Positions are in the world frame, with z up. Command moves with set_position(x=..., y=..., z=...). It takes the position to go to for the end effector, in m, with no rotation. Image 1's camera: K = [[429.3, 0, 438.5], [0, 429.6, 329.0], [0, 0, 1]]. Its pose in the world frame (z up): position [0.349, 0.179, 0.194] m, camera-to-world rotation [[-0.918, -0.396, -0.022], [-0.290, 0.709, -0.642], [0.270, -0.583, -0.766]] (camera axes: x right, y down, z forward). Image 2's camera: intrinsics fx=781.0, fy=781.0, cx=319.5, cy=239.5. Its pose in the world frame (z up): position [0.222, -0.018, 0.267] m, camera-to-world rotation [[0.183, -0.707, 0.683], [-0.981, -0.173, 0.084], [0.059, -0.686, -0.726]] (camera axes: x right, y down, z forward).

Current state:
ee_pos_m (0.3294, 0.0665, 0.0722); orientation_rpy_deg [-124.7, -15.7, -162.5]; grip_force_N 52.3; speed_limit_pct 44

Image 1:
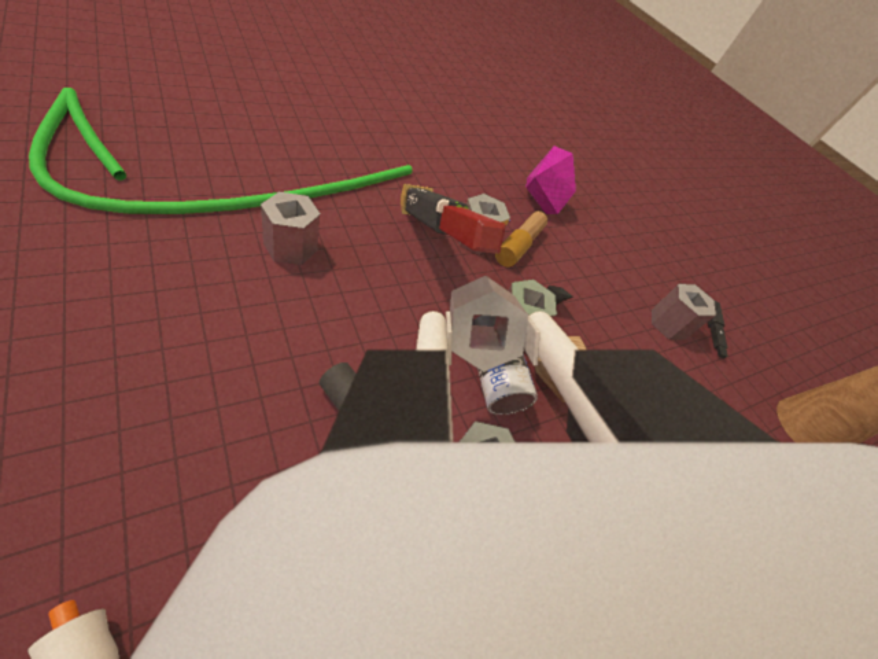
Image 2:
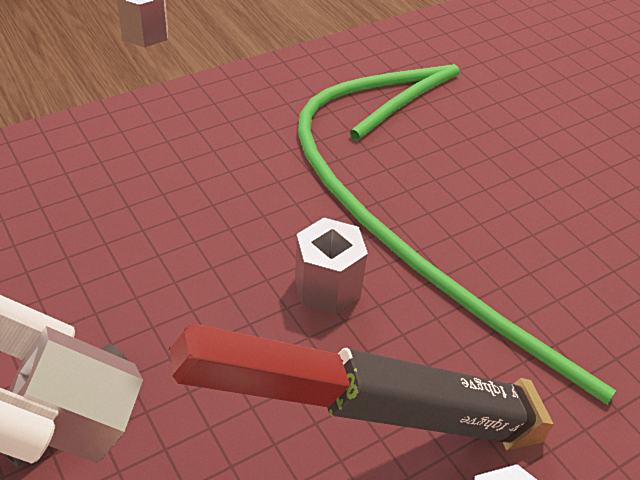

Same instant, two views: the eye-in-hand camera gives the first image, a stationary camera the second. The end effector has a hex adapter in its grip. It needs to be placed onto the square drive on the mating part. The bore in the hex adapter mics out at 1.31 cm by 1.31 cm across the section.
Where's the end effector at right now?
(0.3294, 0.0665, 0.0722)
